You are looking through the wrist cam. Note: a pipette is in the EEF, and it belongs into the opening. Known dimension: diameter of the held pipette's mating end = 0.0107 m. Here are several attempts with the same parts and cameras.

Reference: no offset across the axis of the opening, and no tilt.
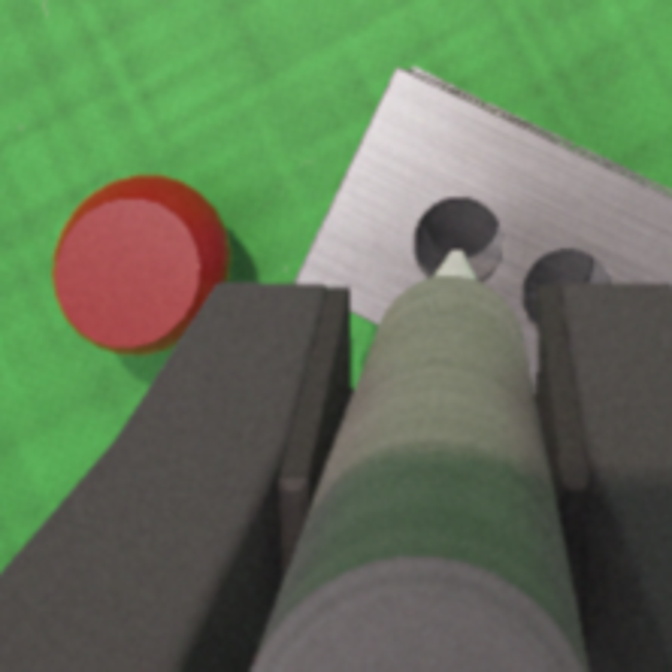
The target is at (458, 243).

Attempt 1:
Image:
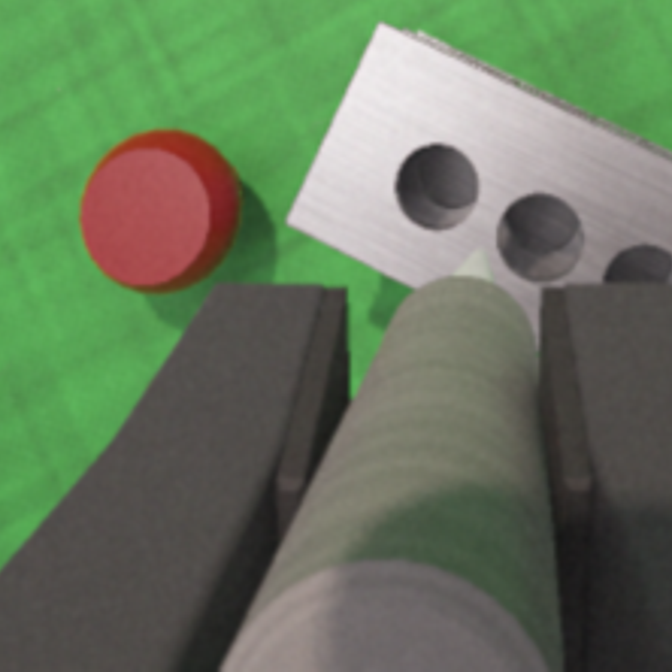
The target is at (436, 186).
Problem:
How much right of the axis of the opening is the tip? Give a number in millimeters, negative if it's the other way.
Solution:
+8.6
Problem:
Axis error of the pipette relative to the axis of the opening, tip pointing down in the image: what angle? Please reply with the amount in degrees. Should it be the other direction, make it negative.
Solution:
0
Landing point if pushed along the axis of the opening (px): (488, 233)

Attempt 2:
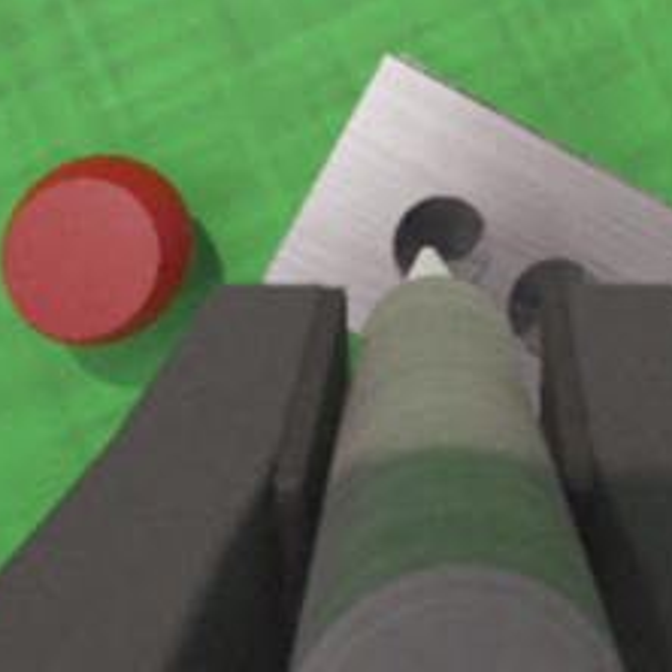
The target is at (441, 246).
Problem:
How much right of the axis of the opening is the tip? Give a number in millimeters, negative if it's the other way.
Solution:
-2.0
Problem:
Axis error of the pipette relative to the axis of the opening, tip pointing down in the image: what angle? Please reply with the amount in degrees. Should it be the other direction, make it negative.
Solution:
0
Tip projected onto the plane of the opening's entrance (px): (427, 254)

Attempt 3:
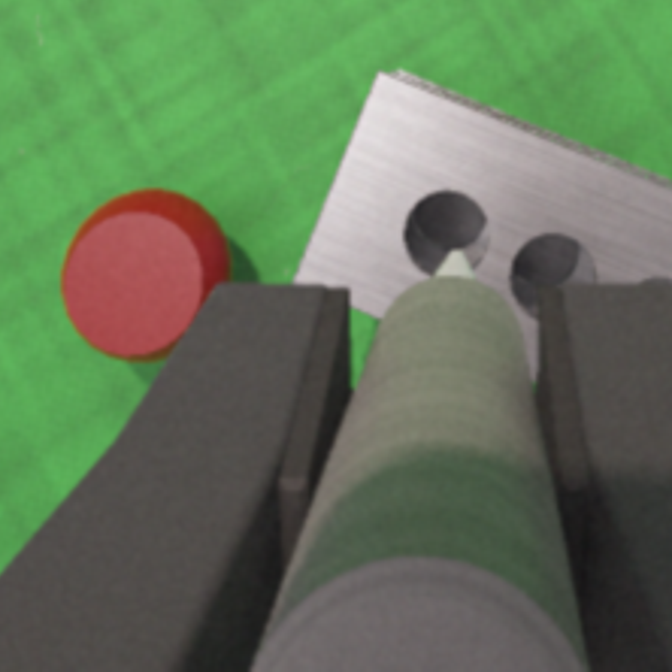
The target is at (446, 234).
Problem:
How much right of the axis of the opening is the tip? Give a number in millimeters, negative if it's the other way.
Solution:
+2.0
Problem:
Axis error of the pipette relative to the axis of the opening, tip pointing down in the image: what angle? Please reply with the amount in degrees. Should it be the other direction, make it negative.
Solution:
0
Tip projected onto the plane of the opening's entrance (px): (459, 234)

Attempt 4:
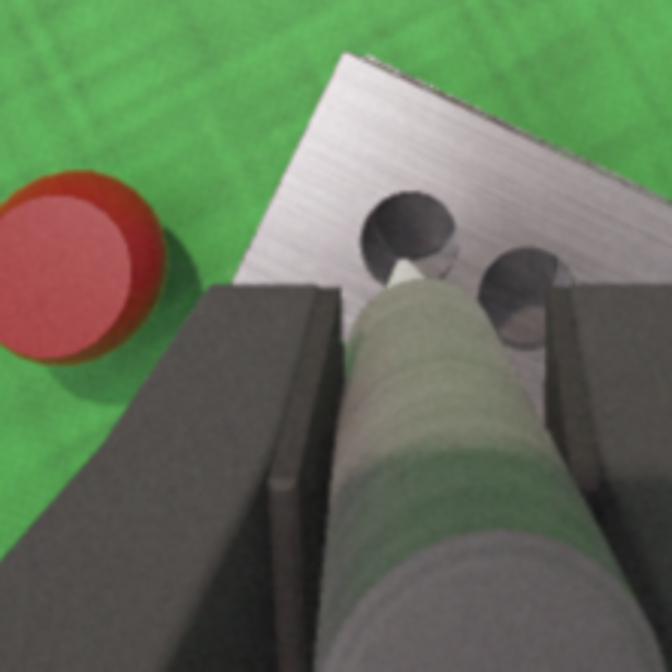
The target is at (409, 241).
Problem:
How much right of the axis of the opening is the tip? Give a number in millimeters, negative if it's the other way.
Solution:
-0.8
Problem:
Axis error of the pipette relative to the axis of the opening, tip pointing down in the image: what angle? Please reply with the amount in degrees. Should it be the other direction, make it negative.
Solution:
+1
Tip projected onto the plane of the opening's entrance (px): (403, 267)

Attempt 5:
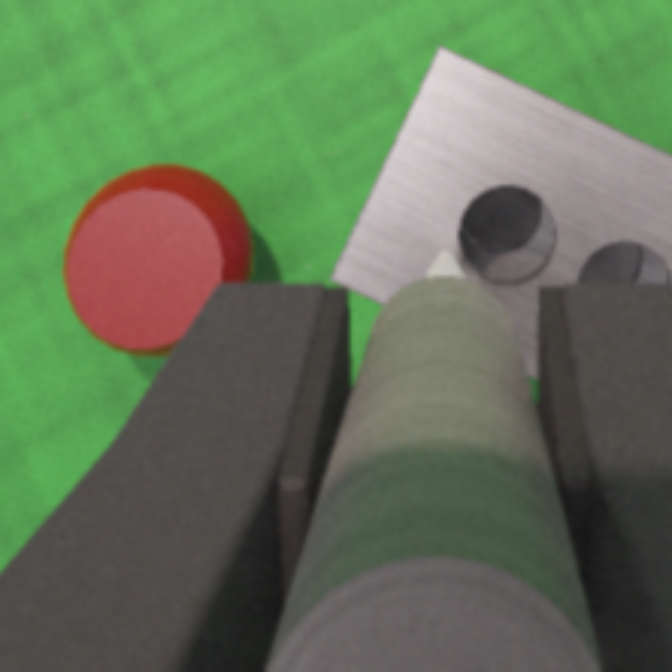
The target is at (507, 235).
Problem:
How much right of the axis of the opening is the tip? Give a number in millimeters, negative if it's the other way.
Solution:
-8.9
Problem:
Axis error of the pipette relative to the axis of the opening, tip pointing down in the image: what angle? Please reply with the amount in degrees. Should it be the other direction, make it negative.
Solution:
0
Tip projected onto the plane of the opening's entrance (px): (445, 257)

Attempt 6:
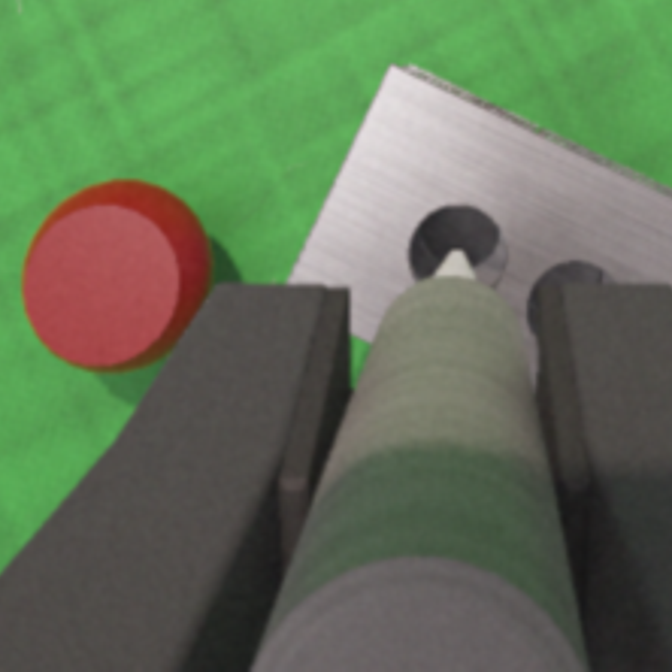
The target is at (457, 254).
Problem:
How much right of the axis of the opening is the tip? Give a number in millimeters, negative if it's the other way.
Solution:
0.0
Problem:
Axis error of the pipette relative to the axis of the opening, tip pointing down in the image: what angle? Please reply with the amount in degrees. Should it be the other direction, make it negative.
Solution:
0
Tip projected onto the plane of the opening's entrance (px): (457, 258)

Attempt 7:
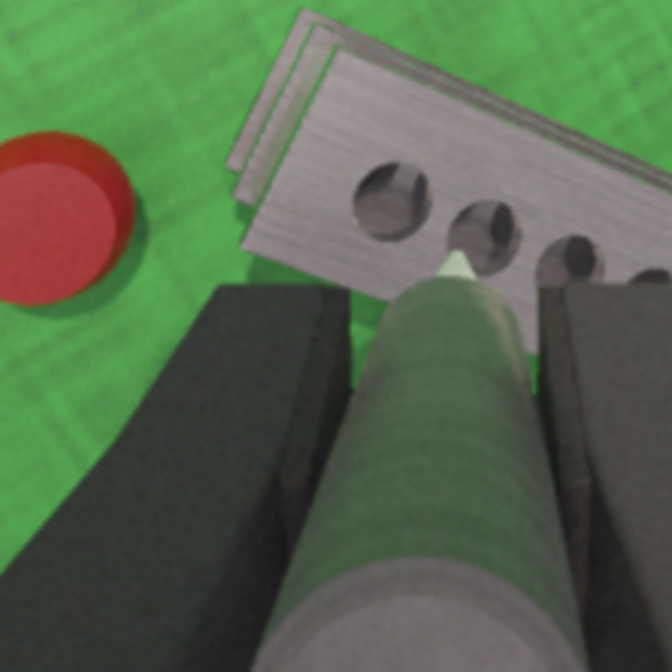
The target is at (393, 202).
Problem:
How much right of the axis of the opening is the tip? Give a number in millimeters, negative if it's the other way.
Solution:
+2.5
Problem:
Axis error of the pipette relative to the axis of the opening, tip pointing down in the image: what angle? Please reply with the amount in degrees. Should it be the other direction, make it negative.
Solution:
+13
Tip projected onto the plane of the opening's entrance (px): (407, 189)
